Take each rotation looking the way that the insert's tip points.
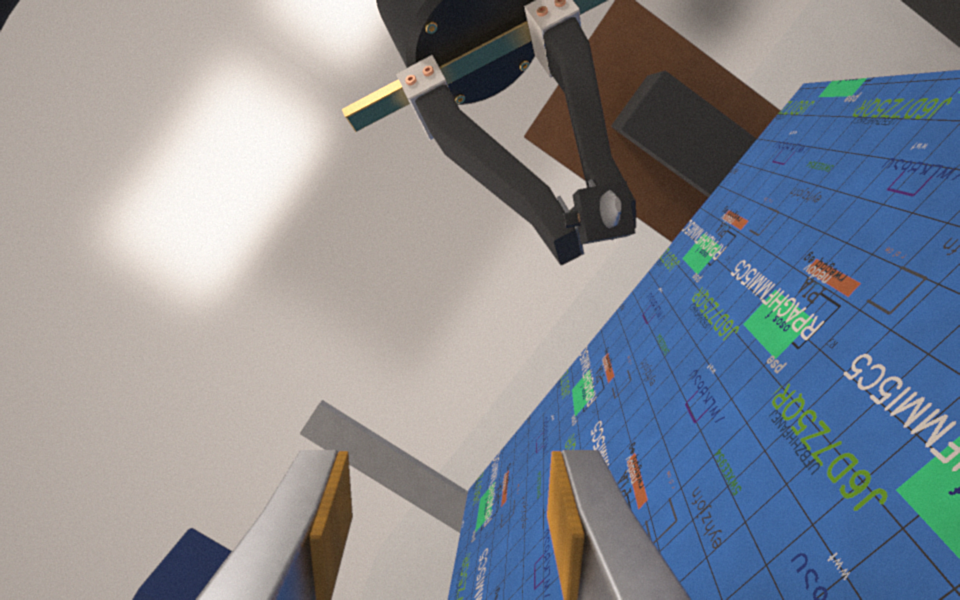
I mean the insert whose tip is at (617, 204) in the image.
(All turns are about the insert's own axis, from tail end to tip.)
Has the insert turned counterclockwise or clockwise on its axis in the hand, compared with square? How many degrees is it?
counterclockwise, 16°
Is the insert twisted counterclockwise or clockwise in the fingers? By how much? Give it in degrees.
counterclockwise, 16°
